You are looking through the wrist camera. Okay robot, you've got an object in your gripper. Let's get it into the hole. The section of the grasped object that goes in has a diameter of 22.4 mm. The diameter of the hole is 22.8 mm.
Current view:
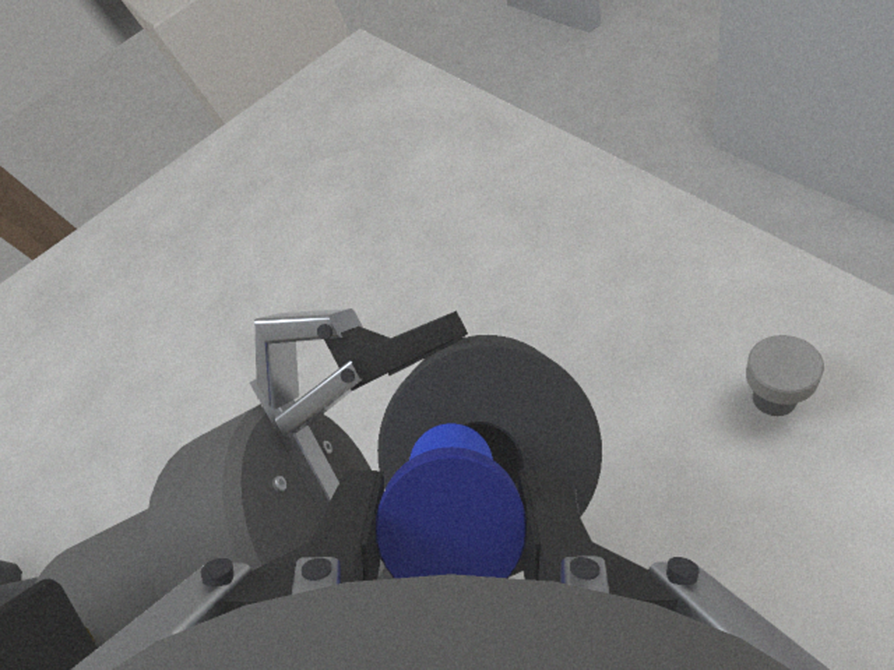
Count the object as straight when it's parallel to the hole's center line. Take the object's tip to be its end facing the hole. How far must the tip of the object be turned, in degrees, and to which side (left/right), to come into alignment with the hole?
2 degrees, right
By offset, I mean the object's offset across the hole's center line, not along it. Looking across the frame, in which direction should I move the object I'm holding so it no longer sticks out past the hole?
To the right.
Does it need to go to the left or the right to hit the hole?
right
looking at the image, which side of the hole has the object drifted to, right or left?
left
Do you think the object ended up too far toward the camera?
Yes
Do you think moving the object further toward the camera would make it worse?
Yes
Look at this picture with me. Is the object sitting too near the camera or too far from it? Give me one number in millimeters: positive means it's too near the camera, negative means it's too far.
+1 mm
